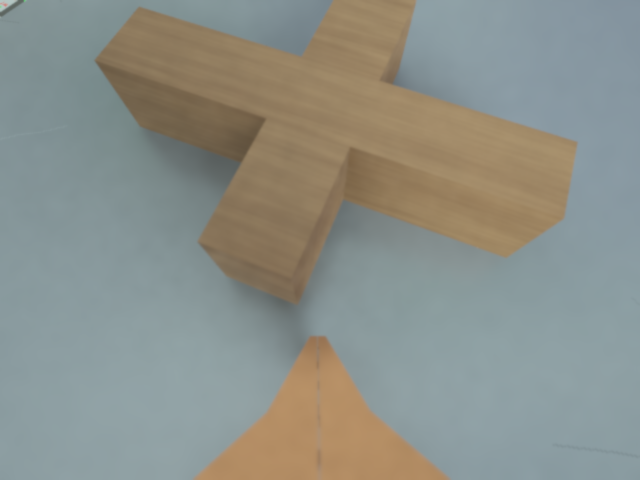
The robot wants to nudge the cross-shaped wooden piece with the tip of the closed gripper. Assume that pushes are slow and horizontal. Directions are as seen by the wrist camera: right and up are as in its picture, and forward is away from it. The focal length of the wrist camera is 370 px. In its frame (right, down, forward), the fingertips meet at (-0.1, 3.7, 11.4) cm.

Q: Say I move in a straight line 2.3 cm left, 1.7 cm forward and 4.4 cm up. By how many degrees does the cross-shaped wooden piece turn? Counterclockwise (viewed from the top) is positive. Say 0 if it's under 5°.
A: -22

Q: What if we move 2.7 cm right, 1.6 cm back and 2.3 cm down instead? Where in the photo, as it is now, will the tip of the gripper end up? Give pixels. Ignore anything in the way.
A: (419, 466)
